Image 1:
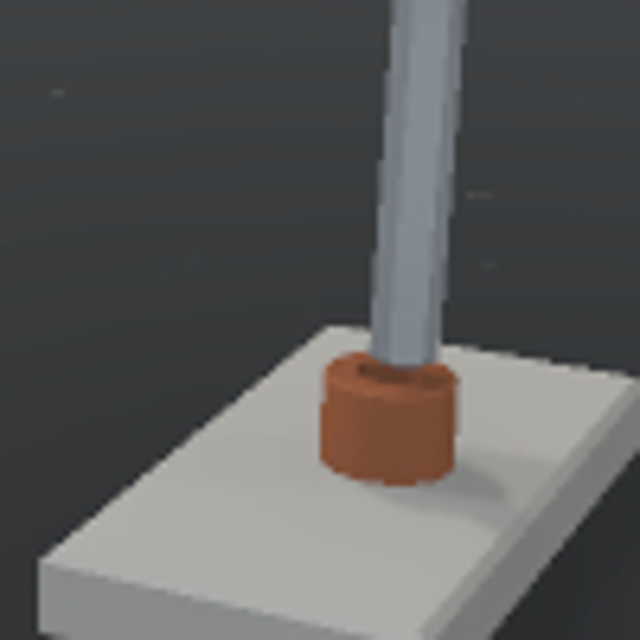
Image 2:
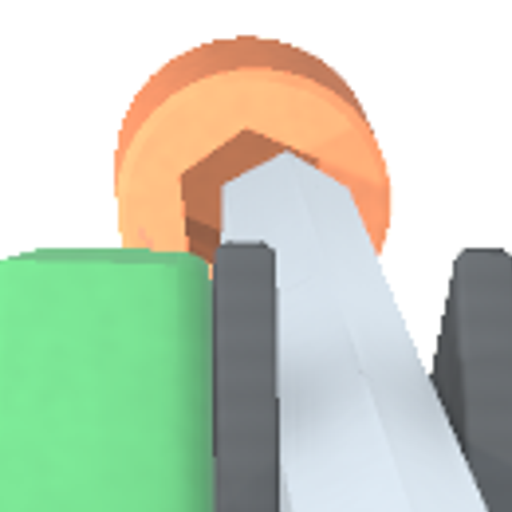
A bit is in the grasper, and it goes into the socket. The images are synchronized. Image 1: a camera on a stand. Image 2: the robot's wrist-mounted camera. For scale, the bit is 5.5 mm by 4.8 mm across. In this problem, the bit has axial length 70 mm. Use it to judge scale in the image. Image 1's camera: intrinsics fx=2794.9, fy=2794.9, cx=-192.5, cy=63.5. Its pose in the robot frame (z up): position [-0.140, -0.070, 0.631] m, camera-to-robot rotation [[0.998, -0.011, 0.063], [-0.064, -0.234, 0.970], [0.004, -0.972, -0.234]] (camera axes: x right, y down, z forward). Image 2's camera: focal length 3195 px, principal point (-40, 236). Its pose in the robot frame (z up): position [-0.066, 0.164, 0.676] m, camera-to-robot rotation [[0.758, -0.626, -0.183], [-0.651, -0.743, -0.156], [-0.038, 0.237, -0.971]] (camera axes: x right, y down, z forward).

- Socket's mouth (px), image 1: (391, 371)
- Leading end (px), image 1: (403, 359)
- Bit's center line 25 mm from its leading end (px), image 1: (425, 52)
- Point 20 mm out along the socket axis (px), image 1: (404, 130)
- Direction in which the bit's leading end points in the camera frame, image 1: [-0.03, 0.98, 0.19]
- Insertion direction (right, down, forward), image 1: [0.00, 0.97, 0.23]
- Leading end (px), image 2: (283, 220)
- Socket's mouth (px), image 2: (253, 206)
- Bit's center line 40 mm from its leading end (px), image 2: (369, 504)
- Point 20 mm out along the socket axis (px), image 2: (285, 346)
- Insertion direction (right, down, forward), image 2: [0.04, -0.24, 0.97]
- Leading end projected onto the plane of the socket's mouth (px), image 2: (281, 212)
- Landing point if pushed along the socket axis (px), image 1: (402, 375)
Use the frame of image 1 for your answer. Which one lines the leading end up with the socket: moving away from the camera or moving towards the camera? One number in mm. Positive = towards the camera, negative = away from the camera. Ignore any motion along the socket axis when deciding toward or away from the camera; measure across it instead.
-0.6
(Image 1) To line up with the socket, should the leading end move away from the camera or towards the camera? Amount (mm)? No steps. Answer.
Away, 0.6 mm
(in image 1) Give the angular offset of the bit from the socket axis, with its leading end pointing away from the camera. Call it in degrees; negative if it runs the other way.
-3
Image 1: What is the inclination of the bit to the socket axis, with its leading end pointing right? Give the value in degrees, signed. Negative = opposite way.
-1
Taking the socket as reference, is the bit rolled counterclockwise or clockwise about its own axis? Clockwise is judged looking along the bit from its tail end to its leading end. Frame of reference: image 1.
Clockwise
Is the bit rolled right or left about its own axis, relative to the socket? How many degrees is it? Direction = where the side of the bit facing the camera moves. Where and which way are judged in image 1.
Left, 8°
